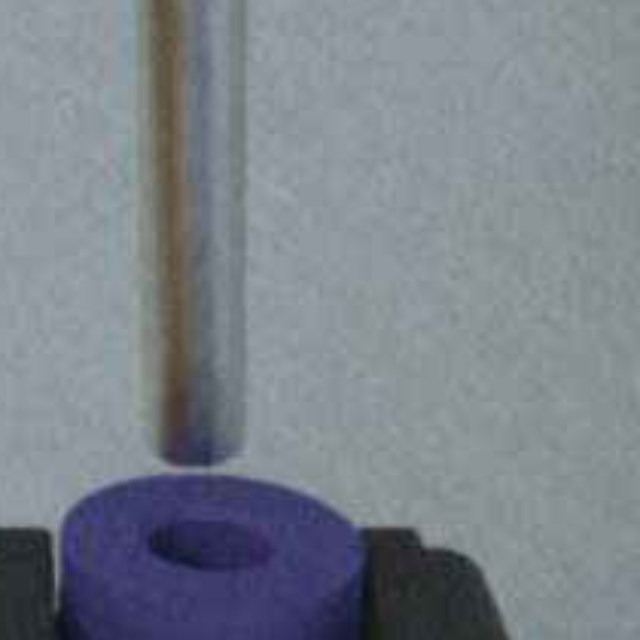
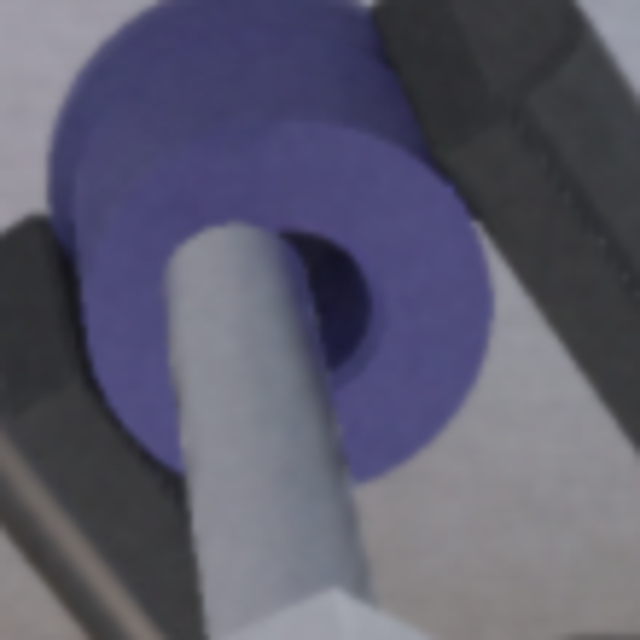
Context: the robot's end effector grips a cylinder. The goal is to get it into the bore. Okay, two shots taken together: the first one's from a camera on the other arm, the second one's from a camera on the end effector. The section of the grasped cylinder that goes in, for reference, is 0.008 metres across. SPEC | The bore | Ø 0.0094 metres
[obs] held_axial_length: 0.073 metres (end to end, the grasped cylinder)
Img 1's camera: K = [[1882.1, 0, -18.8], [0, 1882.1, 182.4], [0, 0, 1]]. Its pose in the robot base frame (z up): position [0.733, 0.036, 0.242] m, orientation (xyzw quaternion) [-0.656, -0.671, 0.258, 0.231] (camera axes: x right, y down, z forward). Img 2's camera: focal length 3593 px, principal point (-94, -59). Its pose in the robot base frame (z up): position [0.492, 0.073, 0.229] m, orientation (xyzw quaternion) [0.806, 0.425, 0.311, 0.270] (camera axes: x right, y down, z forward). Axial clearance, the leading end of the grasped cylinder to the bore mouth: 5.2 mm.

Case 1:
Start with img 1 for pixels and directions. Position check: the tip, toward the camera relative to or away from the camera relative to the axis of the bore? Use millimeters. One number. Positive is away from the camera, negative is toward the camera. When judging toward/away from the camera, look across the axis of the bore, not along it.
+5.1

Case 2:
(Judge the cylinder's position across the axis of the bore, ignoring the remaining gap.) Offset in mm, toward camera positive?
-5.1 mm

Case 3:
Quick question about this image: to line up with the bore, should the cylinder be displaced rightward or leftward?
It should be displaced rightward.

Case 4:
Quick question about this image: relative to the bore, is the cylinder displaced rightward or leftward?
It's displaced leftward.

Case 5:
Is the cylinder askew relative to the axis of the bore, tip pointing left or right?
right

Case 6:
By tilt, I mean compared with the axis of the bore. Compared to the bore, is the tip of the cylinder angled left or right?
Right.

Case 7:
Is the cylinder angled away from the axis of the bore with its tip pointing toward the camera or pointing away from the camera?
away

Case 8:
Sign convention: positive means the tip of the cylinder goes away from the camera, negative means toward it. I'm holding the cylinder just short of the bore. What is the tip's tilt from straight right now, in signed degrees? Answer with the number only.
7

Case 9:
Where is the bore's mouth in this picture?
(211, 537)

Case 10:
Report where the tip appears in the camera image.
(194, 445)

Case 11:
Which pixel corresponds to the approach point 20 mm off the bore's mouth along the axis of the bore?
(224, 288)

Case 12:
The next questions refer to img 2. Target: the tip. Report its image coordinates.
(233, 284)

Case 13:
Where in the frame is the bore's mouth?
(289, 313)

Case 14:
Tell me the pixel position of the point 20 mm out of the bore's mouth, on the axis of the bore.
(329, 465)

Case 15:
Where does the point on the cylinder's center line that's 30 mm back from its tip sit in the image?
(289, 598)

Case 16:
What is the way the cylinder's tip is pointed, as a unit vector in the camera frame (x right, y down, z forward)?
[0.00, -0.40, 0.91]

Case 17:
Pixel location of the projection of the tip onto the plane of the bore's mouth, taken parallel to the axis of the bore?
(225, 249)

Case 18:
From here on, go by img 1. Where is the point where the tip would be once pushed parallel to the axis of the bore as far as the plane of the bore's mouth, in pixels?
(191, 506)
